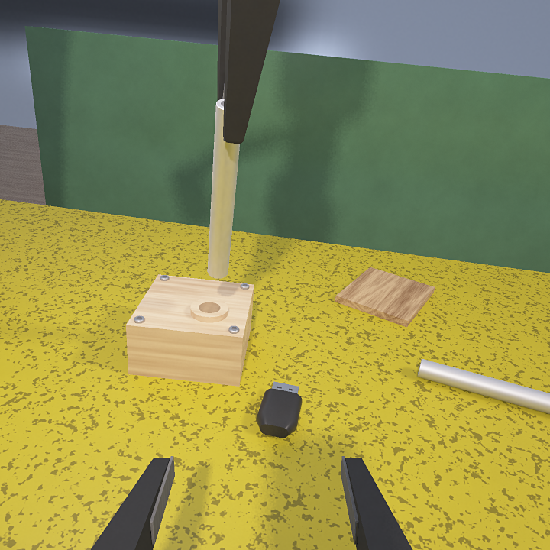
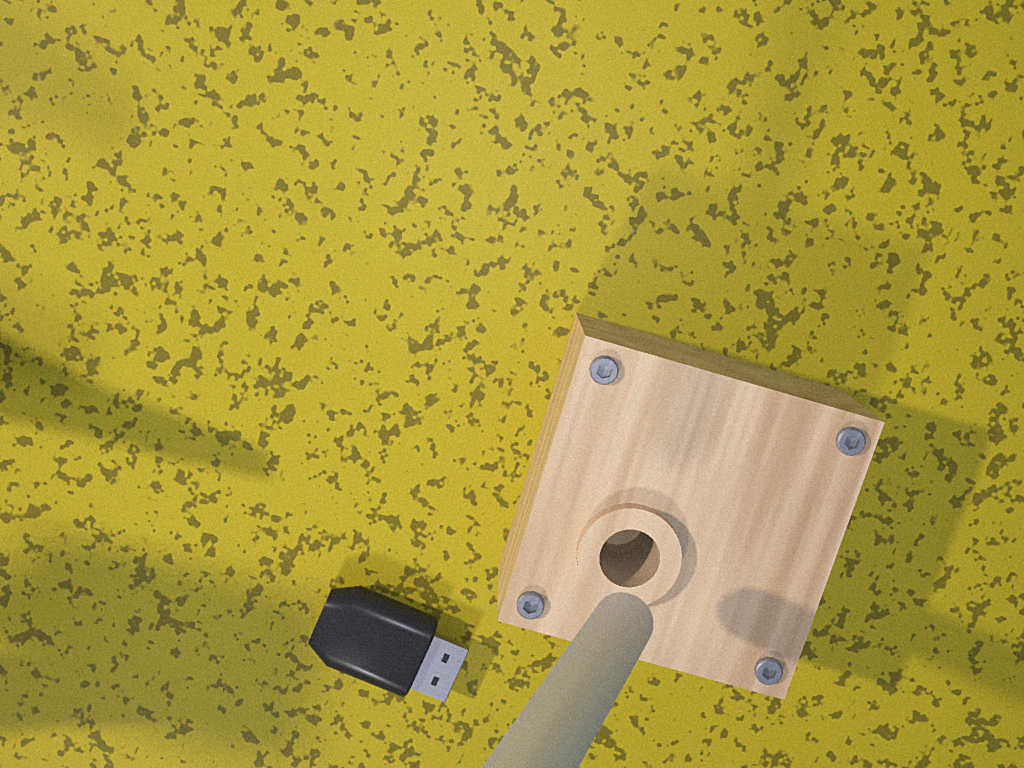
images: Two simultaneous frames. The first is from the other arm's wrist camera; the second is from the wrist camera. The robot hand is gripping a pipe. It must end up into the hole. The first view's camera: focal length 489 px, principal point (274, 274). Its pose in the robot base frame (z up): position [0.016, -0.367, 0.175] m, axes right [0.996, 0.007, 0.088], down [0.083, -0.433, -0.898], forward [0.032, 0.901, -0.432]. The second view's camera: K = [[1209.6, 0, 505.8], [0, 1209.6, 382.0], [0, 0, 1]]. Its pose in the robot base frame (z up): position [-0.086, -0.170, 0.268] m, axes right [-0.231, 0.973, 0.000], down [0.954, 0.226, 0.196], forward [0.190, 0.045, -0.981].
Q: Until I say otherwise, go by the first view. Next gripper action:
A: Tilt the pipe's back end 18 degrees away from the camera, pivoting on its tip. Shift the pipe 4 mm left and 3 mm away from the camera. Then guide it straight in.
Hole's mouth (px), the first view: (209, 307)
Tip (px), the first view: (217, 271)
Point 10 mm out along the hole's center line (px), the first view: (210, 291)
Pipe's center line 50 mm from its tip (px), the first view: (223, 194)
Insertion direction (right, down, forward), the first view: [-0.09, 0.90, 0.43]
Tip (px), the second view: (623, 621)
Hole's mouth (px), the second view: (629, 558)
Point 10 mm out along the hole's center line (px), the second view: (634, 576)
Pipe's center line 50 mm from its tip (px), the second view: (547, 742)
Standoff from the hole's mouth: 24 mm
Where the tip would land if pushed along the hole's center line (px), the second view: (612, 574)
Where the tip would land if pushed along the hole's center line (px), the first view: (216, 310)
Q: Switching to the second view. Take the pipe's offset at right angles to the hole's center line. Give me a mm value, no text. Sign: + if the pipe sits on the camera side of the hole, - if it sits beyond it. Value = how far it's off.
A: -2
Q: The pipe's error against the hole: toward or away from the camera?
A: Away
